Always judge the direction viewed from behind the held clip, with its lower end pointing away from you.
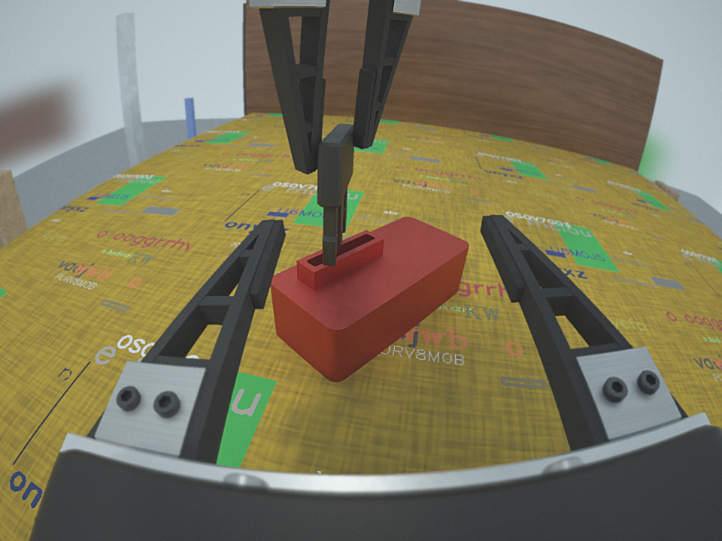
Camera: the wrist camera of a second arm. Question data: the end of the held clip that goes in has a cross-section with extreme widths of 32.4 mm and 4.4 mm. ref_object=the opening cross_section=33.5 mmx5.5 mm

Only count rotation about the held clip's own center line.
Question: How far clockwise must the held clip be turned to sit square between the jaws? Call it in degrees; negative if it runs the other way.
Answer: 31
